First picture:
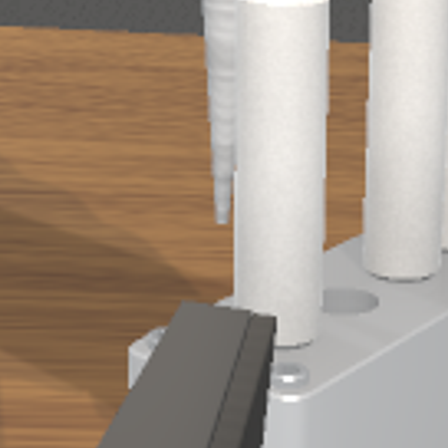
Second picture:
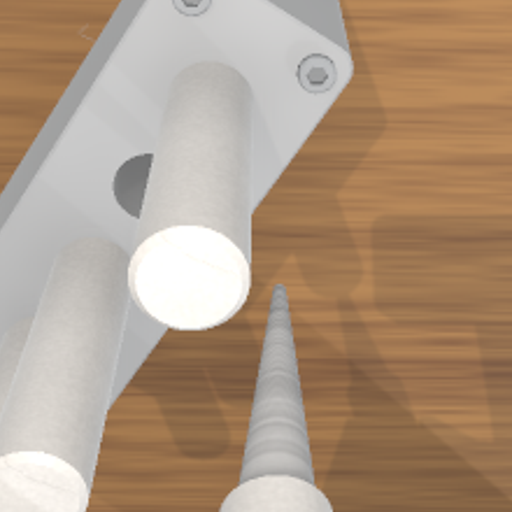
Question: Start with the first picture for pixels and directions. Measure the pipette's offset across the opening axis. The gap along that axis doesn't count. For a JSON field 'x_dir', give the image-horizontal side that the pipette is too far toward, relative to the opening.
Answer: left
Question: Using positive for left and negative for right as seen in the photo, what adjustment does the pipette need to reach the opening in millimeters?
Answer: -21.3 mm
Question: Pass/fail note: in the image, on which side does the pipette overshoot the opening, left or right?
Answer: Left
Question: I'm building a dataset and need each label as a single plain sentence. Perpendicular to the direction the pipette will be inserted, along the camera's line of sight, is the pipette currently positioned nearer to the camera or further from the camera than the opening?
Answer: It is positioned further from the camera.
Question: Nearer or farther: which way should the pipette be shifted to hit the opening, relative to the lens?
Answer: Nearer
